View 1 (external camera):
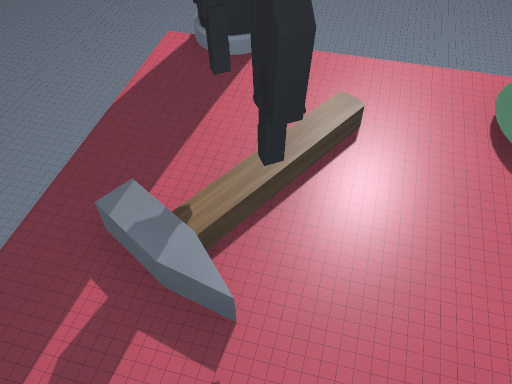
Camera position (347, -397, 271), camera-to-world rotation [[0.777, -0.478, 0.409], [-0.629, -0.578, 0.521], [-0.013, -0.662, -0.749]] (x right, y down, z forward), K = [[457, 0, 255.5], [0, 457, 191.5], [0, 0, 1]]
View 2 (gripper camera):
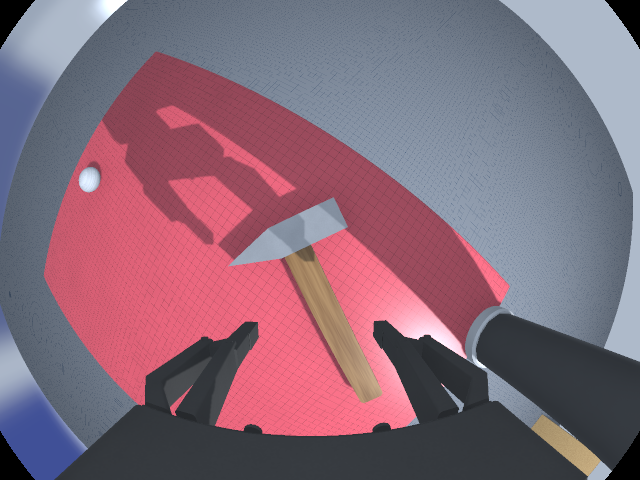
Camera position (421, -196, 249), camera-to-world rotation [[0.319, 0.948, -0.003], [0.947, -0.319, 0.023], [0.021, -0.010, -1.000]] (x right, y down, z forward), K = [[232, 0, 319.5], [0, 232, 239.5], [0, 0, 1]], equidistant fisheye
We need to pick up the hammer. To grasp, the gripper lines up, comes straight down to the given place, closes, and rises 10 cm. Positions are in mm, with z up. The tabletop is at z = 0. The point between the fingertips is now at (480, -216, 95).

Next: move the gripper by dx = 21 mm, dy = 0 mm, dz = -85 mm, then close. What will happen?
It swings in the fingers, since they grip too far from its center of mass.

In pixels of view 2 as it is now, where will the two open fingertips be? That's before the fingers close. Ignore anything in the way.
(283, 318) and (359, 317)

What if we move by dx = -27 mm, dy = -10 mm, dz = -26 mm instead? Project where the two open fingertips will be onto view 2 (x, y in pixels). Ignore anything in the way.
(243, 291) and (344, 292)

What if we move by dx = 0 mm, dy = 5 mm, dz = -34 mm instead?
(272, 313) and (368, 312)

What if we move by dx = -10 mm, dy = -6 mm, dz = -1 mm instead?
(245, 318) and (360, 318)

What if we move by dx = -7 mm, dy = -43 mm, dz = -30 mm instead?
(220, 321) and (314, 325)
